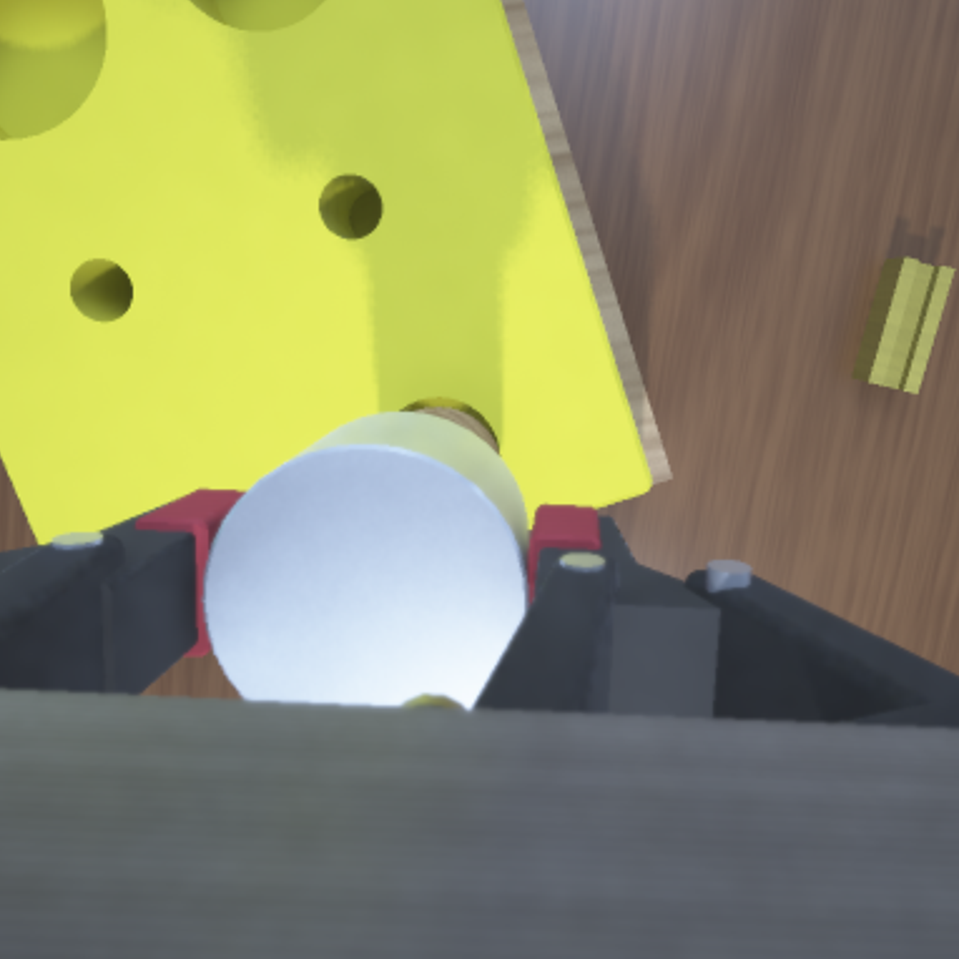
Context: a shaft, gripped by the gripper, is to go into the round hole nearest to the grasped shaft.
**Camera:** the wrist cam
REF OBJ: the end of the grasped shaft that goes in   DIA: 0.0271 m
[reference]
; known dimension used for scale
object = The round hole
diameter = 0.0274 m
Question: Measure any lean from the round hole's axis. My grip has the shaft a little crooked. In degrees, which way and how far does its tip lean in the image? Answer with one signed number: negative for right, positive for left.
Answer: 3°
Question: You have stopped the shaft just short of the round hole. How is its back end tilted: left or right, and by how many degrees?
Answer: Right, 3°
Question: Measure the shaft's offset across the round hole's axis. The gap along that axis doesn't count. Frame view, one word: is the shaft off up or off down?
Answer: down
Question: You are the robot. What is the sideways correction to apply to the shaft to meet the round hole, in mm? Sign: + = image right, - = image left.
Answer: -1.1 mm
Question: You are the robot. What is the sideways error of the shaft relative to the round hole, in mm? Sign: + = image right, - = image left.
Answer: +1.1 mm
